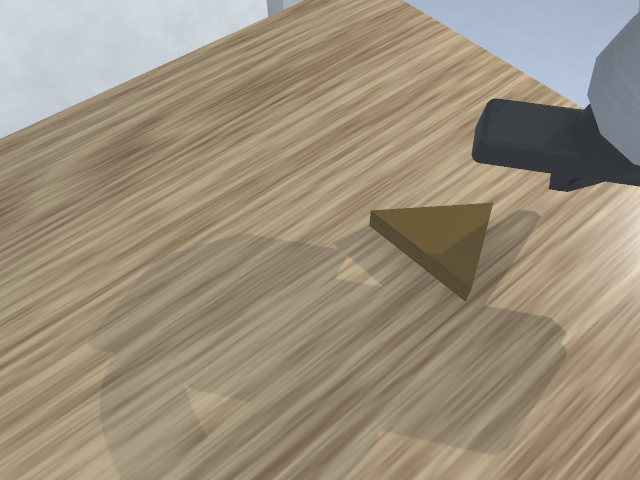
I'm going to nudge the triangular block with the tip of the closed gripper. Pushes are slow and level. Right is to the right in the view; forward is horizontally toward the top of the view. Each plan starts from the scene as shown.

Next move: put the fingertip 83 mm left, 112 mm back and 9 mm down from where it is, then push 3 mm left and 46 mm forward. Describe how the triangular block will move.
It slides, and turns counterclockwise by about 15° (seen from above).

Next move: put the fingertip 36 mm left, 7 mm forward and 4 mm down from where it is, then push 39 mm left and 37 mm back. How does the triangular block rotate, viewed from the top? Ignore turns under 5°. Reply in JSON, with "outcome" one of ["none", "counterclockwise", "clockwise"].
{"outcome": "clockwise"}

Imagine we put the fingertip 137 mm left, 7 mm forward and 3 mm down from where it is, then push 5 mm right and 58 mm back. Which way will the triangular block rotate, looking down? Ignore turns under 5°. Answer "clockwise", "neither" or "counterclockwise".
counterclockwise
